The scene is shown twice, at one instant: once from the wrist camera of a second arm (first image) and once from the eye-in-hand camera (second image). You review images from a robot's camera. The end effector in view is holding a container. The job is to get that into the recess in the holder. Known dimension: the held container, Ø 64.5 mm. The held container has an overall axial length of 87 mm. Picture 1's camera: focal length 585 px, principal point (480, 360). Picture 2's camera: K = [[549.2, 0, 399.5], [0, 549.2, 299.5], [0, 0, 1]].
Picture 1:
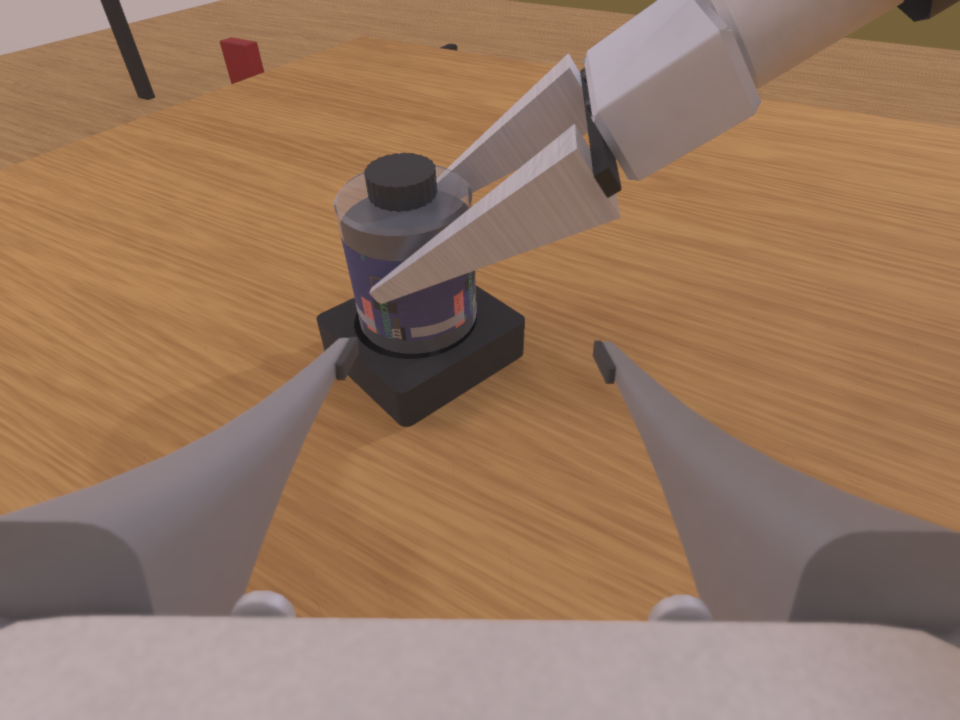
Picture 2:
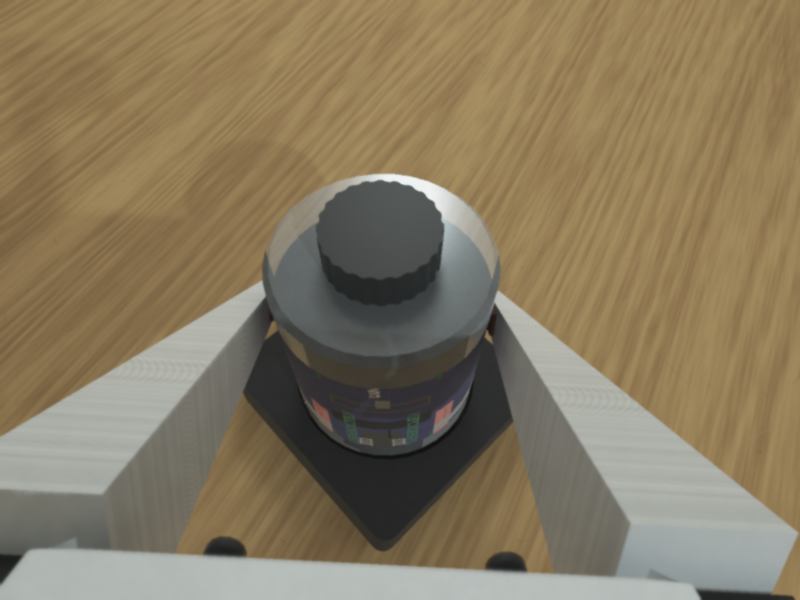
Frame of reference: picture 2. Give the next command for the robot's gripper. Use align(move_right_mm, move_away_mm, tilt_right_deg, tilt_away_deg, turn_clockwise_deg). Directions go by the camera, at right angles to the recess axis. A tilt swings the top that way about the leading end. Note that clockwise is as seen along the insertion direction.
align(0.0, 1.8, 3, 0, 0)
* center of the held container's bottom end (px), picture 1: (418, 315)
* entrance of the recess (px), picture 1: (415, 317)
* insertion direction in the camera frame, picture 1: [0.01, 0.74, 0.67]
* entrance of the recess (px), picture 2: (386, 371)
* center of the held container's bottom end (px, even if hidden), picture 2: (386, 373)
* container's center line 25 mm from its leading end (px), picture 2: (384, 342)
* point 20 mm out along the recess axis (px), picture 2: (388, 347)
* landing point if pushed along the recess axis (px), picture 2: (385, 375)
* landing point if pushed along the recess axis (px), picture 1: (419, 317)
